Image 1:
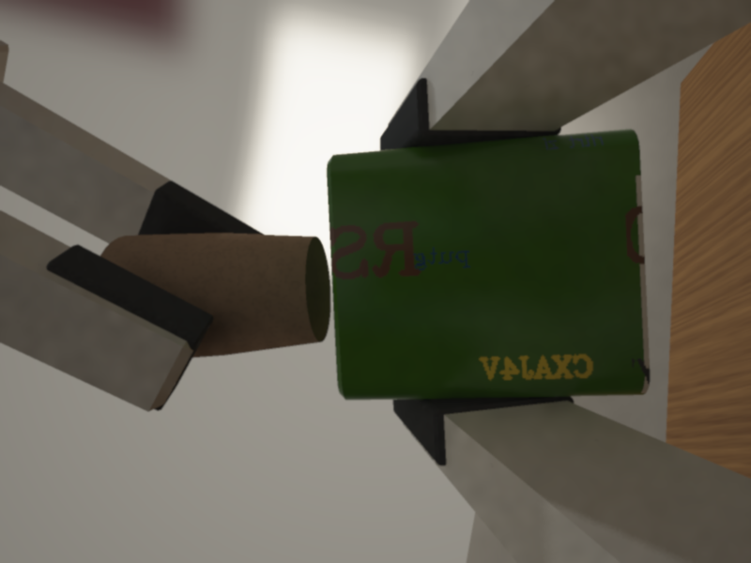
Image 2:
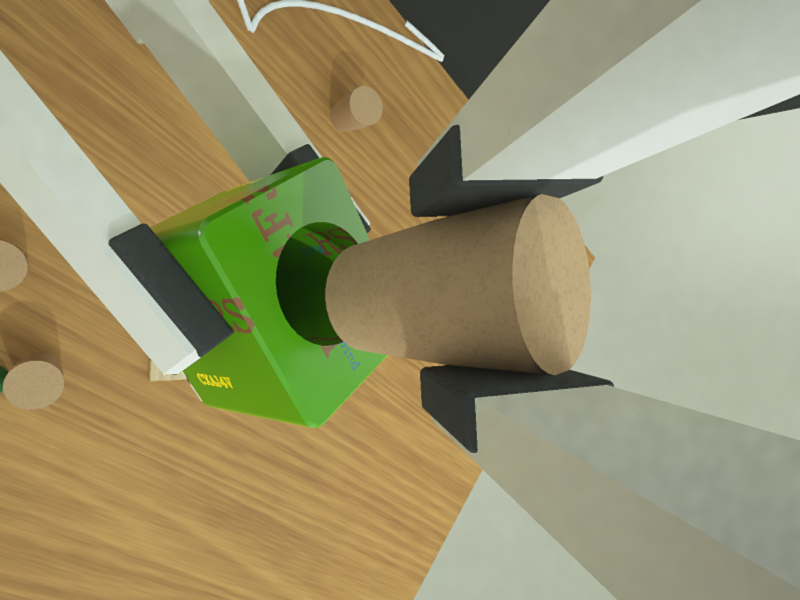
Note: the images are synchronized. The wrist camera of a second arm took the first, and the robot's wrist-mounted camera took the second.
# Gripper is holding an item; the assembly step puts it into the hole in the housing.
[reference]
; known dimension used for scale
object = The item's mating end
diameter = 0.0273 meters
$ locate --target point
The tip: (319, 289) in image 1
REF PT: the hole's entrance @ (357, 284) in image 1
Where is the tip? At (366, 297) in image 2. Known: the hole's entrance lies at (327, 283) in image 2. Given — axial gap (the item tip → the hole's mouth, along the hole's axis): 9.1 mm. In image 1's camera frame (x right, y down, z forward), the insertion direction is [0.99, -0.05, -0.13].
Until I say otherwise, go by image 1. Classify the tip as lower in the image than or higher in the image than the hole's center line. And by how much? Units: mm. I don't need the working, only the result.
lower, 1 mm
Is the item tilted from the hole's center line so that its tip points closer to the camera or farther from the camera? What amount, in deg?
farther, 0.5°
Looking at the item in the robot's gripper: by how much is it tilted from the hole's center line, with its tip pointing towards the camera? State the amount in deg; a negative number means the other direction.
-0.5
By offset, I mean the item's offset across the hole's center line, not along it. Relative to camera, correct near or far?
Near
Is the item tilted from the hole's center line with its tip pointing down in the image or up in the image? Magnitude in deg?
up, 0.1°
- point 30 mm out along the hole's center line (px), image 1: (219, 290)
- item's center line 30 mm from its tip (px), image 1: (190, 295)
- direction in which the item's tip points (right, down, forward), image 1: [0.99, -0.05, -0.12]
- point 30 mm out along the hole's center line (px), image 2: (434, 274)
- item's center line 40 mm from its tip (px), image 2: (538, 285)
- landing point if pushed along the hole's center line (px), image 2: (338, 298)
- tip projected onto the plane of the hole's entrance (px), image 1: (360, 287)
